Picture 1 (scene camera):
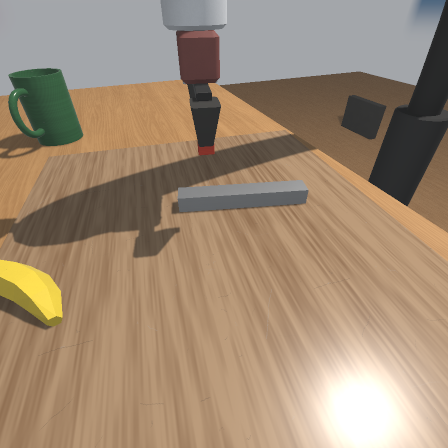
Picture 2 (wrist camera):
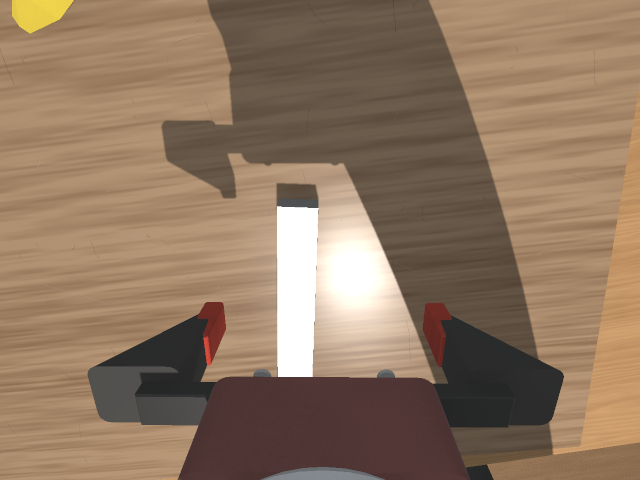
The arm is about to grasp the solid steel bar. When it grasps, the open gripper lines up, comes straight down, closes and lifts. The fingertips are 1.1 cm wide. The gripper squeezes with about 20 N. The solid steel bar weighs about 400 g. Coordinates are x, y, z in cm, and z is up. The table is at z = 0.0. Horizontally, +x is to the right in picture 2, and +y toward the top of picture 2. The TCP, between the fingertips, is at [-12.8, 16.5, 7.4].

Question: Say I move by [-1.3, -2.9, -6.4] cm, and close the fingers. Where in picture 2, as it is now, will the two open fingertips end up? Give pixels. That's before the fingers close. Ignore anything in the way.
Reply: [233, 300] and [369, 300]

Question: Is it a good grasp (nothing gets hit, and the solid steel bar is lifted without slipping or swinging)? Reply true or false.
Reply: true

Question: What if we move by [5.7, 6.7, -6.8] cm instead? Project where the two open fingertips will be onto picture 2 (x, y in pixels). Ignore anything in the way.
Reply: [356, 132] and [514, 132]

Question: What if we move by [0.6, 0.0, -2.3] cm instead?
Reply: [249, 289] and [423, 289]

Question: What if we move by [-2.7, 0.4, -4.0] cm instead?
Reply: [191, 266] and [351, 267]

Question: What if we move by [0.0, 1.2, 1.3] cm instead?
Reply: [213, 308] and [435, 309]

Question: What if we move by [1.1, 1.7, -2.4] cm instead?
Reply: [258, 255] and [437, 256]

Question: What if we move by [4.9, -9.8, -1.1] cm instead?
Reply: [339, 465] and [494, 467]

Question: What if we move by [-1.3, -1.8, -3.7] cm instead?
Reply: [221, 308] and [377, 308]

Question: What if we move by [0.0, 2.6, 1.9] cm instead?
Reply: [204, 279] and [444, 280]
